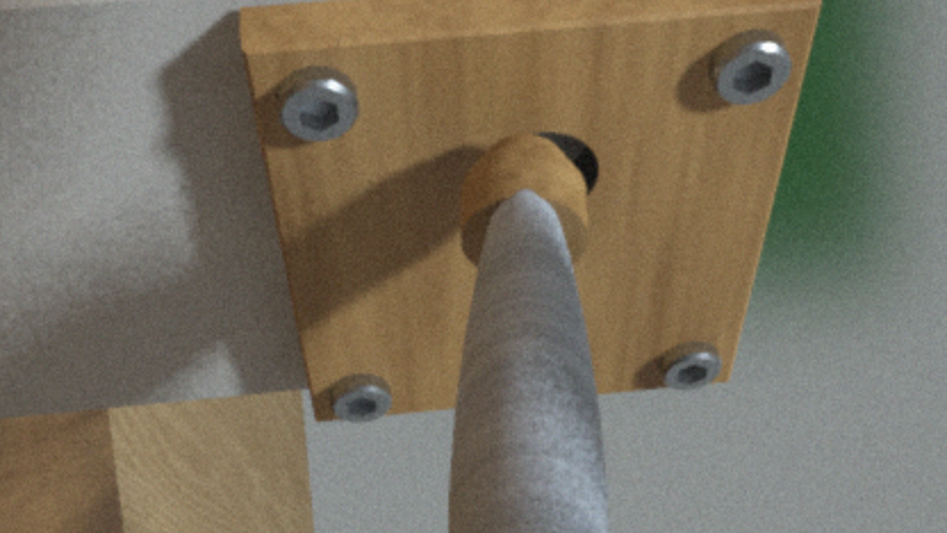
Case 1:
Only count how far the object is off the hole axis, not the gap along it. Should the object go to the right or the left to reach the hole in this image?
The right
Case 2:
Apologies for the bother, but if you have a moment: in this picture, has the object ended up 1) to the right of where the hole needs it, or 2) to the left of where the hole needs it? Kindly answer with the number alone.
2
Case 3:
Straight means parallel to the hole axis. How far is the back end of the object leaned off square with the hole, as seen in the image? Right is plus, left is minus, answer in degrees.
-6.8°
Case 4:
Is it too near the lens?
Yes
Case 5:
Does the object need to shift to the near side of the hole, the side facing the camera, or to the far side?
far
